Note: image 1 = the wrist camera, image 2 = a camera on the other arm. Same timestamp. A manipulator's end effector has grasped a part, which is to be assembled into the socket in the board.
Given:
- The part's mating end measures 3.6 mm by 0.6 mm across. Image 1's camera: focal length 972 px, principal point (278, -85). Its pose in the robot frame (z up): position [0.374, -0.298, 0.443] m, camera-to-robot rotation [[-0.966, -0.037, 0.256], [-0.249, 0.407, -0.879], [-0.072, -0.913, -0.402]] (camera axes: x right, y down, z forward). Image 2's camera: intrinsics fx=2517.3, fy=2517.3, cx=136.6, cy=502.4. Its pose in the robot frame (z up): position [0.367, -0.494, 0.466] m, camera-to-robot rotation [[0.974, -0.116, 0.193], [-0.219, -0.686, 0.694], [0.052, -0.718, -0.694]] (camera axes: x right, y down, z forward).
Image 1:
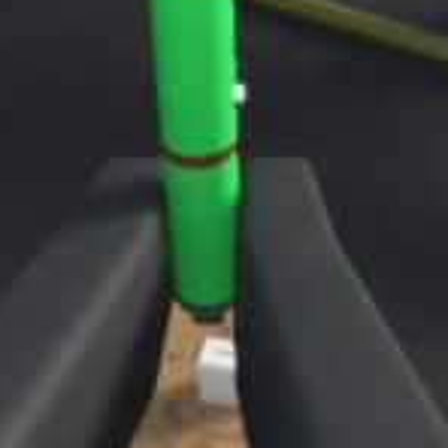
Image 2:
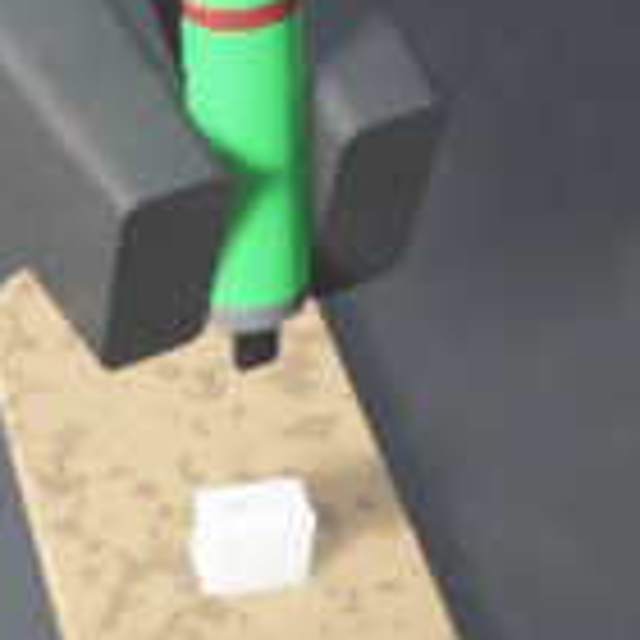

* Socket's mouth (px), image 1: (228, 353)
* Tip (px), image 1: (209, 323)
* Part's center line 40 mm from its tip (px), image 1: (193, 38)
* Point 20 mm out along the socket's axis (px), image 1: (211, 222)
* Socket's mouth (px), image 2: (257, 502)
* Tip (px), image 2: (257, 366)
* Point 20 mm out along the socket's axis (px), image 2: (284, 271)
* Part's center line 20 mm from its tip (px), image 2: (246, 104)
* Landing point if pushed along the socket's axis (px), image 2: (246, 463)
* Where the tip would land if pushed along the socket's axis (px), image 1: (216, 380)

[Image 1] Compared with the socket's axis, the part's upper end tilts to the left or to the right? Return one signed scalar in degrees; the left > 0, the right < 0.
-3.0

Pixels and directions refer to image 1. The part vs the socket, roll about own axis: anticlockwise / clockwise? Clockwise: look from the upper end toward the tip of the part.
Anticlockwise

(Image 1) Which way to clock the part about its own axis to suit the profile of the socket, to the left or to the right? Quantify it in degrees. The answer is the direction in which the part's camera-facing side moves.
Left, 14.2 degrees

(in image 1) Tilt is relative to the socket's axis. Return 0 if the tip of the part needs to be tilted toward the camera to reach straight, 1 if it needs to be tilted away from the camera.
0

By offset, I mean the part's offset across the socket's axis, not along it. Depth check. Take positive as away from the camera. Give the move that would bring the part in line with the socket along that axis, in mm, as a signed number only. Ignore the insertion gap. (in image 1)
+3.4

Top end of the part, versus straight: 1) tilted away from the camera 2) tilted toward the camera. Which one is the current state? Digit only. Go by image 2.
1

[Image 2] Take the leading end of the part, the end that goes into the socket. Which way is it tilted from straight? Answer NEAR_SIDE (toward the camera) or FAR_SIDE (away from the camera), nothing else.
NEAR_SIDE

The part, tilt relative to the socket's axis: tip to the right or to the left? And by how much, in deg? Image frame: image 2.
Right, 7.1 degrees

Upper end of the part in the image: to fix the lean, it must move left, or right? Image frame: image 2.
right
